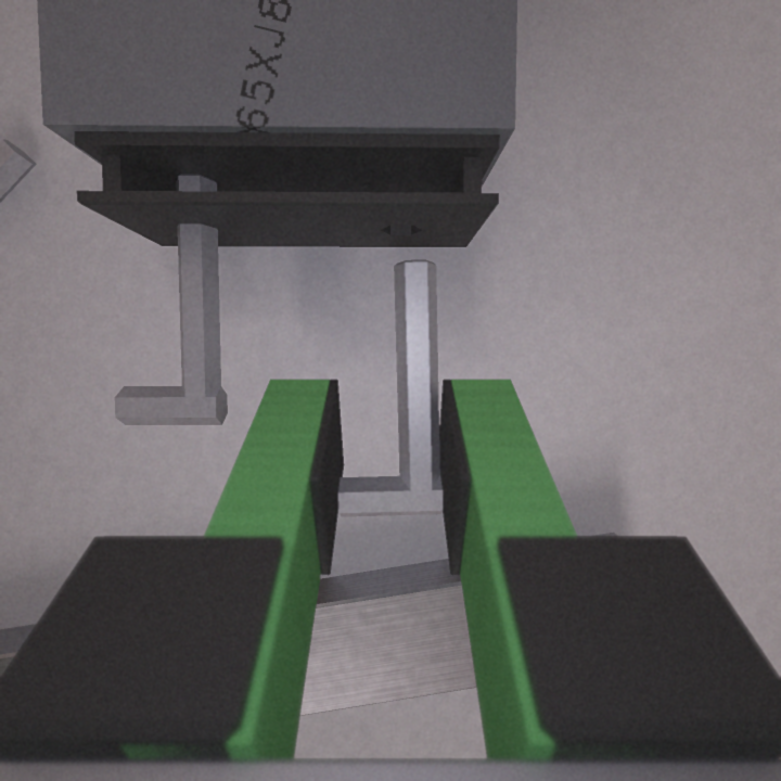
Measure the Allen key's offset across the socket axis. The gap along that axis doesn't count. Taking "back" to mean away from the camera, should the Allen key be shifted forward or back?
back
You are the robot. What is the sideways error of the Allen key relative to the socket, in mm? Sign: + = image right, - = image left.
+2 mm
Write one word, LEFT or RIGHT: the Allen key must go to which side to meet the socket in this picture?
LEFT
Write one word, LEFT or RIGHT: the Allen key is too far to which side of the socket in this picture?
RIGHT
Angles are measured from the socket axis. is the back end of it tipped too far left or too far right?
right
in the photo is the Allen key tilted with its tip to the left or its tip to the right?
left
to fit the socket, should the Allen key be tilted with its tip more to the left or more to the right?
right
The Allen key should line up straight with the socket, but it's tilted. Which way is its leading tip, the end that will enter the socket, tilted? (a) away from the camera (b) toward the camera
b
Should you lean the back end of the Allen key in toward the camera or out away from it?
toward
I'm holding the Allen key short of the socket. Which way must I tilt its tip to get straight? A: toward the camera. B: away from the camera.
B
